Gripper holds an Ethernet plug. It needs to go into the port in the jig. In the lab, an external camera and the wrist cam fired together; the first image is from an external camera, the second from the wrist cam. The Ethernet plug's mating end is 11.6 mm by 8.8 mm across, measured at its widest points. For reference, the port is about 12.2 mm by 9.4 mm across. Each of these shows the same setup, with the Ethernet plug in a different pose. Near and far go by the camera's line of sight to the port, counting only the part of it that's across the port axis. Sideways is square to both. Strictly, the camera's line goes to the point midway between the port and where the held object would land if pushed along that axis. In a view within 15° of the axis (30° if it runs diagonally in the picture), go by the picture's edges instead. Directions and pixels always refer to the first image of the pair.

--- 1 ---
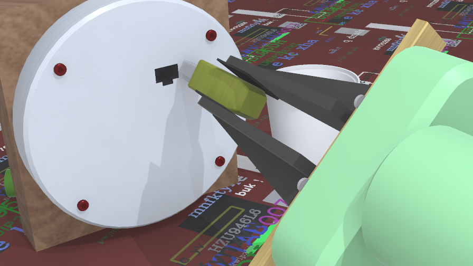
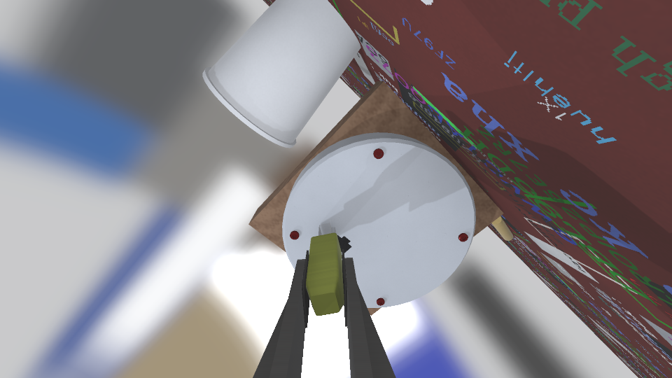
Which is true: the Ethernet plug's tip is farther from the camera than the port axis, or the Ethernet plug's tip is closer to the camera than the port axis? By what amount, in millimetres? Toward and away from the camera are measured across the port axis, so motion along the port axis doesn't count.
farther, 10.2 mm
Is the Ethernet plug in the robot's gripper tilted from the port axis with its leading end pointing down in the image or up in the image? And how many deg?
0°
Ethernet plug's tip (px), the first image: (190, 69)

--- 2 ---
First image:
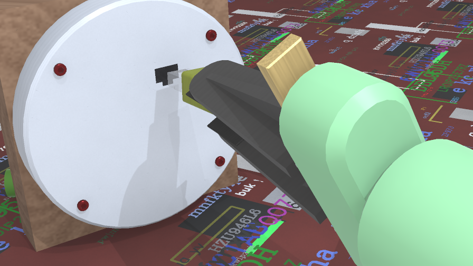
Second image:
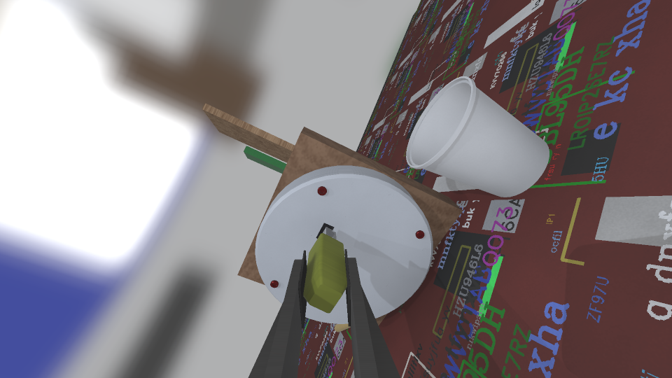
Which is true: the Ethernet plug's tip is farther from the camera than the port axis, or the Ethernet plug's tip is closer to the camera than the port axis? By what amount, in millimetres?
farther, 1.5 mm
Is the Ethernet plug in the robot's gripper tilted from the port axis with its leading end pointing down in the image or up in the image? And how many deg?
down, 5°
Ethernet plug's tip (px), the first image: (177, 76)

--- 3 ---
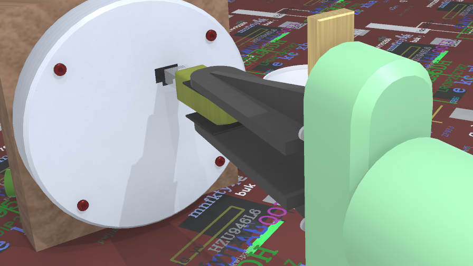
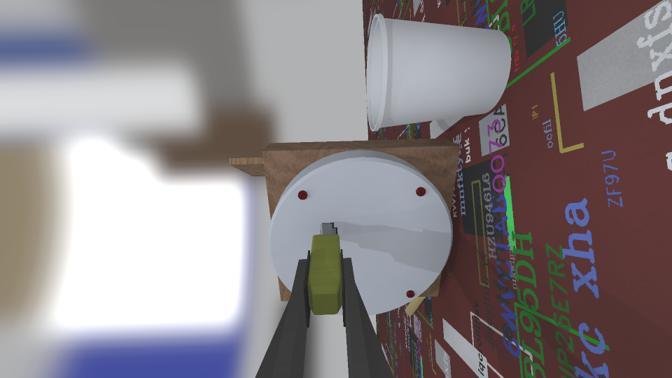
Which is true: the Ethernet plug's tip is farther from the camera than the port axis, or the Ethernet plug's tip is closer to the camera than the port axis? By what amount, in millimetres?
farther, 1.4 mm
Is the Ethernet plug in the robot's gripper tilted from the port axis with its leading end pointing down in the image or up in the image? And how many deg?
0°
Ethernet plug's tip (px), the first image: (175, 73)

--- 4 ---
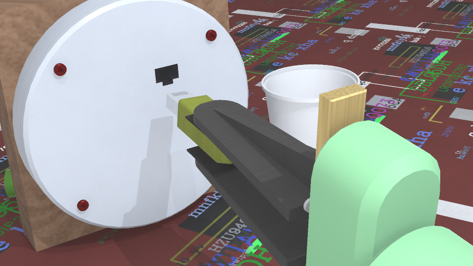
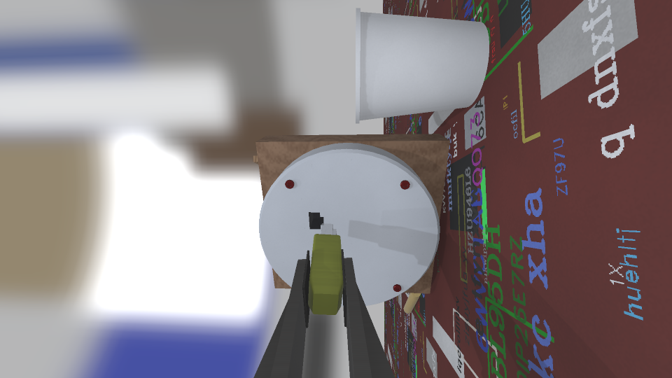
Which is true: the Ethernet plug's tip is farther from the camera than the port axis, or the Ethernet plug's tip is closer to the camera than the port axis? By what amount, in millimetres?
farther, 5.1 mm
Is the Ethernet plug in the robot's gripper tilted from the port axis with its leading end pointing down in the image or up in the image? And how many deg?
up, 4°
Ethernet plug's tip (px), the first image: (177, 98)
